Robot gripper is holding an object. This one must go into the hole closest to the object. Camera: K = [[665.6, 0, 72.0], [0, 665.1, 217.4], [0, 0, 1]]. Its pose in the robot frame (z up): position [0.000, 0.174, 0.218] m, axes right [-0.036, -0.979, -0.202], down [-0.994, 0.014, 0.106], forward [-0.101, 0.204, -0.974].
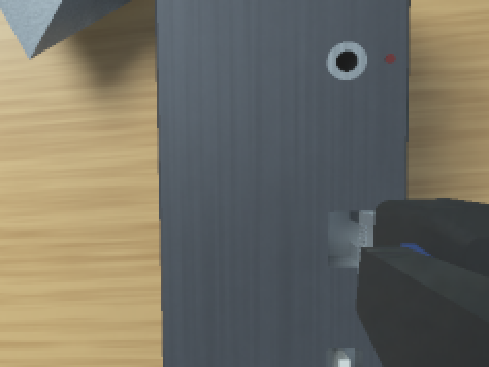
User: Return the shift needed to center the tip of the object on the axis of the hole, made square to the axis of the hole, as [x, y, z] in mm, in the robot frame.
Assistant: [-3.2, 0.0, 0.0]

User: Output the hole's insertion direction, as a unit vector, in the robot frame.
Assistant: [0.00, 0.00, -1.00]

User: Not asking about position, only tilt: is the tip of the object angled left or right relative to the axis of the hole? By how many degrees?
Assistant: Unclear from this view: probably between 29.0° left and 3.0° right. A closer look or another angle would help.

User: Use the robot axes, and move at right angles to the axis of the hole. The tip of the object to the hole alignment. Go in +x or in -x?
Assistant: -x

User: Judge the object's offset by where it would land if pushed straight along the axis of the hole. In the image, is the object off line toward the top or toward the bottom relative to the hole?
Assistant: Toward the top

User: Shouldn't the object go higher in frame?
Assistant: No
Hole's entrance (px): [345, 239]
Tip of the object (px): [376, 242]
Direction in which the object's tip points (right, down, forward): [0.04, -0.11, 0.99]
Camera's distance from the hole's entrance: 15.9 cm

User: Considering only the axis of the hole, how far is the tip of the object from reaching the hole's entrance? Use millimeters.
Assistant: Can't tell exactly from nearly end-on: probably 22 to 39 mm. A side view would help.
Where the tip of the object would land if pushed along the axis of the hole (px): [345, 224]
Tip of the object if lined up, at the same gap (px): [376, 260]
